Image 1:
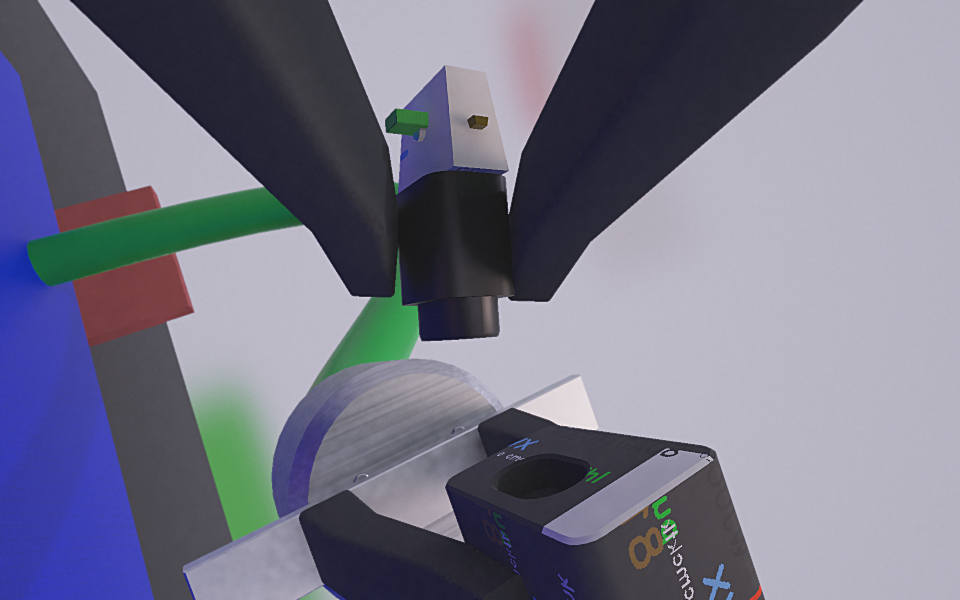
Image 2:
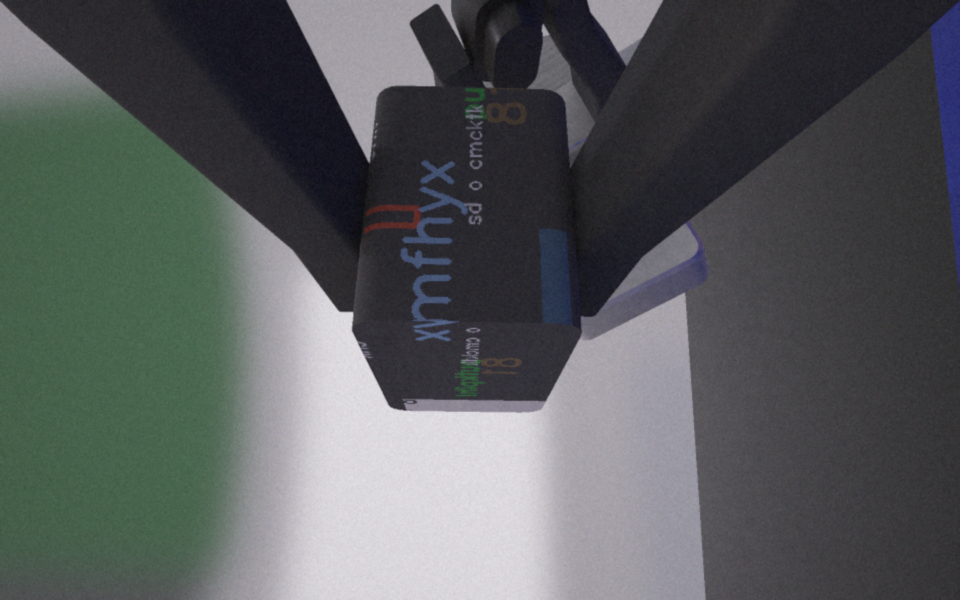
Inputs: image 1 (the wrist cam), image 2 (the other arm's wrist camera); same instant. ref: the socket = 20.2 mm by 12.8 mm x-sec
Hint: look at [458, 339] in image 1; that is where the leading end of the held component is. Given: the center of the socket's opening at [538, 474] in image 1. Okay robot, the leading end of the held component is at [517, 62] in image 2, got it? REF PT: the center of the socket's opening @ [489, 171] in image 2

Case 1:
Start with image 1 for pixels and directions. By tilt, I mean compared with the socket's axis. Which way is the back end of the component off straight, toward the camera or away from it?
Away from the camera, by 5°.
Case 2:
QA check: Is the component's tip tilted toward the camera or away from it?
The tip is tilted 5° toward the camera.
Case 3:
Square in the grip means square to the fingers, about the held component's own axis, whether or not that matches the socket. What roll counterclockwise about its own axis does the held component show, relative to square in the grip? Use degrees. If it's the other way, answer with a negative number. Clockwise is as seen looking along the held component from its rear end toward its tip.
26
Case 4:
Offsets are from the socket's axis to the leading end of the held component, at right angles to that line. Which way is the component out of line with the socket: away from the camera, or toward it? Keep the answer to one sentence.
It is out of line toward the camera.
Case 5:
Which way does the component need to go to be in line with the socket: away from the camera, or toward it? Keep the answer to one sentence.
It needs to go away from the camera.
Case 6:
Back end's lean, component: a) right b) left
a
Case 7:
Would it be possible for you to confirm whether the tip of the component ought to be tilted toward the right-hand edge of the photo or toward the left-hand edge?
It ought to be tilted toward the right-hand edge.
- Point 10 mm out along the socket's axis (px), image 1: [519, 421]
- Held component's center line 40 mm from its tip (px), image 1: [442, 107]
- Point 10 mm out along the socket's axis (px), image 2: [489, 129]
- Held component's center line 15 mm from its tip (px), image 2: [496, 14]
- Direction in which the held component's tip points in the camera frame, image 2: [0.27, 0.86, -0.42]
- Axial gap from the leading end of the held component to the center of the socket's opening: 27.3 mm
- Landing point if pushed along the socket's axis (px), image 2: [520, 172]
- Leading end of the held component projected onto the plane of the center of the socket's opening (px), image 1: [511, 489]
